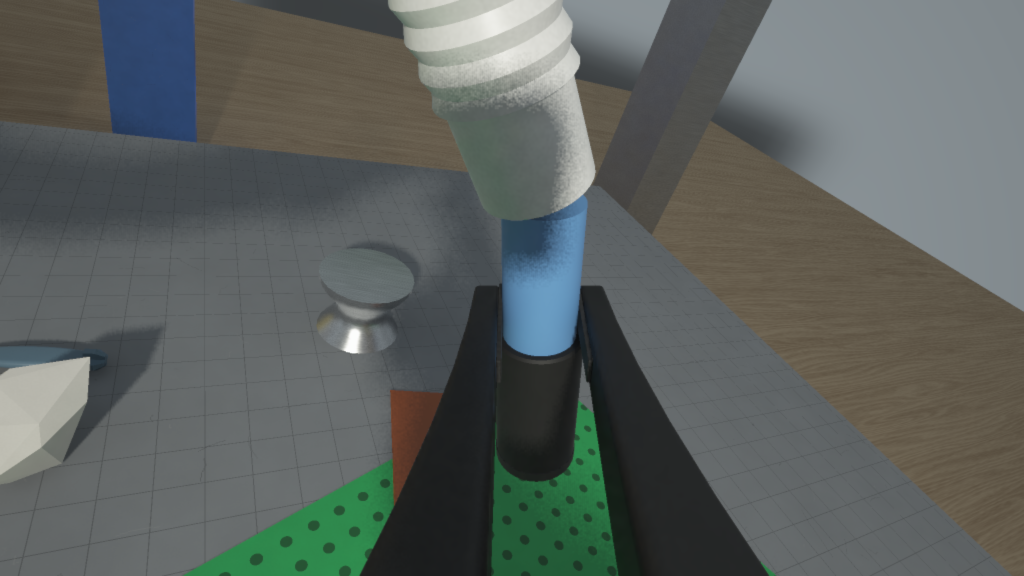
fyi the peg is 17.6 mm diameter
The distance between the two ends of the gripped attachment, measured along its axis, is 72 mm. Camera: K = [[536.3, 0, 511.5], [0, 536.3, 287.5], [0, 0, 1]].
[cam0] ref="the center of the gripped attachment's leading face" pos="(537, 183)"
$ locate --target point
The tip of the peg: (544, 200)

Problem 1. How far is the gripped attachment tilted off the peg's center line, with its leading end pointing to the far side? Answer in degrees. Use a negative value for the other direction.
10
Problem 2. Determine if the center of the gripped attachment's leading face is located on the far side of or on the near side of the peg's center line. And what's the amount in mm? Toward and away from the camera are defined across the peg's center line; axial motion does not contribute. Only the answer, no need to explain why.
Near side, 1.2 mm
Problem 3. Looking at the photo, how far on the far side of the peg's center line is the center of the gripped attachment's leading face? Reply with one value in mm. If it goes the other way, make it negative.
-1.2
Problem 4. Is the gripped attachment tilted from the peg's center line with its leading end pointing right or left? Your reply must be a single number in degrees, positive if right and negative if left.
17
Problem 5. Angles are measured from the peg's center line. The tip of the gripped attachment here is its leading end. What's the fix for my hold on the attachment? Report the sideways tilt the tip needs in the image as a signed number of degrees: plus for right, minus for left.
-17°
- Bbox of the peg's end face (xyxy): [501, 183, 587, 220]
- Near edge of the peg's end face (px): (543, 220)
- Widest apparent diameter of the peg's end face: 86 px
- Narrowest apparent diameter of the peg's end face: 37 px
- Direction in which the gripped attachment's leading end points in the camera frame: [0.29, 0.70, 0.66]
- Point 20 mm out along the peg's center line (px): (547, 100)
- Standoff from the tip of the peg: 4.2 mm
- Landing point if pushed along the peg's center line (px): (536, 203)
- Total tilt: 19 deg
